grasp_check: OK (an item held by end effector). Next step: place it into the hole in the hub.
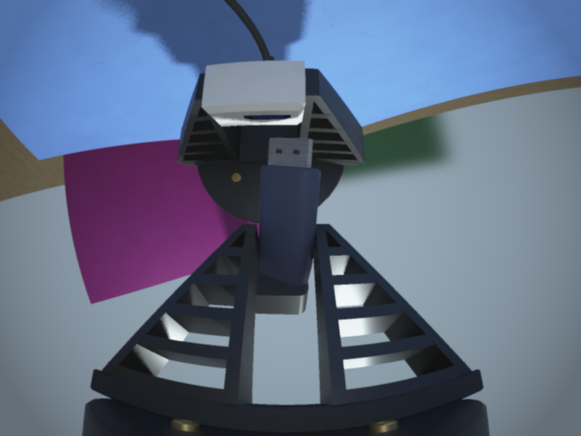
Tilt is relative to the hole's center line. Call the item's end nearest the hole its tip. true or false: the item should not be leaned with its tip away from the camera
false

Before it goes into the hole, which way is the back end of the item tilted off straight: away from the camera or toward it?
The back end is tilted 8° away from the camera.

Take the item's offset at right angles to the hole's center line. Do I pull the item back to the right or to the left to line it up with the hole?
left

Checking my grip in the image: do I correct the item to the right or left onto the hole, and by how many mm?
Left, 8 mm

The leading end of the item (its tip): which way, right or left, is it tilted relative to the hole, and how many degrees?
Right, 3°

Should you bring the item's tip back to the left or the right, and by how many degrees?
The left, 3°

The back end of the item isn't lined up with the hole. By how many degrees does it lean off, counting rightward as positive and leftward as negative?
-3°
